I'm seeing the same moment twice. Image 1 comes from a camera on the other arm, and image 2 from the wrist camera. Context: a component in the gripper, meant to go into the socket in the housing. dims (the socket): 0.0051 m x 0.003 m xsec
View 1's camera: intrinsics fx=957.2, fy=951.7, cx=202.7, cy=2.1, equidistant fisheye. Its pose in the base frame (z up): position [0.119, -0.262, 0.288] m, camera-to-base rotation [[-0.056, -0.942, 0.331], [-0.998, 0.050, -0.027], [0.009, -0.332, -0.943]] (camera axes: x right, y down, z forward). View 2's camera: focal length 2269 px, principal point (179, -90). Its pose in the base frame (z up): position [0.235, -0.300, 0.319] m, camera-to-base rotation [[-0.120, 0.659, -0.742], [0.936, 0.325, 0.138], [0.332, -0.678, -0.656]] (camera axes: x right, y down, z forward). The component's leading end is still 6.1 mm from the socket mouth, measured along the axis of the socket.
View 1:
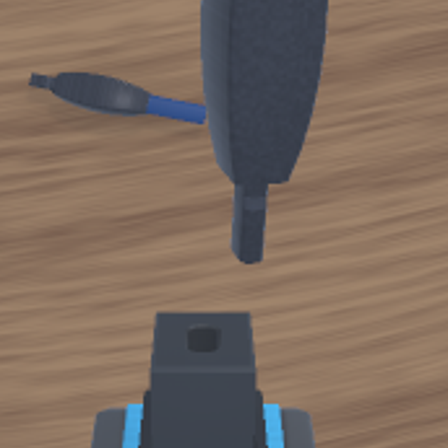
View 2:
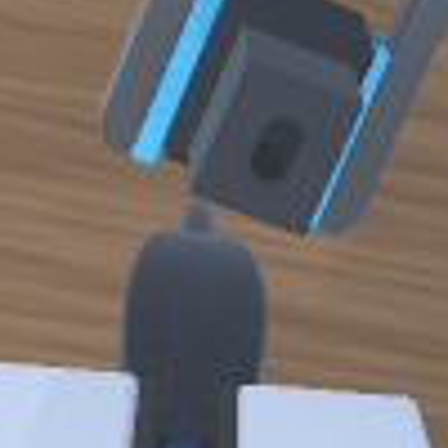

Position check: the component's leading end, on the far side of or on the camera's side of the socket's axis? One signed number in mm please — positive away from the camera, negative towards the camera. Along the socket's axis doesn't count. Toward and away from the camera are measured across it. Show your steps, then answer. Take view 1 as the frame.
View 1: tip at (246, 254), socket at (203, 337)
View 2: tip at (196, 231), socket at (276, 151)
Let g be the gap along the axis, d the offset away from view 1's camera, and s the offset to the right in view 1
s ≈ 4.1 mm
In view 1 it looks 8.4 mm out along the axis: 0.87 g + 0.5 d - 0.01 s = 8.4
In view 2 it looks 4.8 mm out along the axis: 0.34 g + 0.78 d - 0.52 s = 4.8
Solving: g = 6.1 mm, d = 6.2 mm
=> 6.2

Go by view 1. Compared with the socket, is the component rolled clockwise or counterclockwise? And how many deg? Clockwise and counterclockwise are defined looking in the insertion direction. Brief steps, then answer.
Across its tip, its midline runs from (234, 255) to (258, 253)
Matched to the socket, that would run from (234, 254) to (258, 255)
So it's rolled about 15° counterclockwise
=> 15 degrees counterclockwise

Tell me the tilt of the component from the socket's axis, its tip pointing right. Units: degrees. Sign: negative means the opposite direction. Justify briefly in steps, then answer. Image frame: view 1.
Tip at (246, 254)
20 mm back along its center line: (258, 60)
If it were straight, that would be at (249, 60)
The difference has a component of 9.9 px right
At about 10.67 px/mm, that's 9.9 / 10.67 = 0.9 mm
Its rear end leans asin(0.9 / 20) = 3° that way, so its tip points left
=> -3
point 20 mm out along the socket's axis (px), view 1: (203, 142)
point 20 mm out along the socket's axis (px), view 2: (293, 250)
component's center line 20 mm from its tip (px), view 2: (188, 341)
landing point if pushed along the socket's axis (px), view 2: (194, 201)
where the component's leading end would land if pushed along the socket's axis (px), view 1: (245, 308)
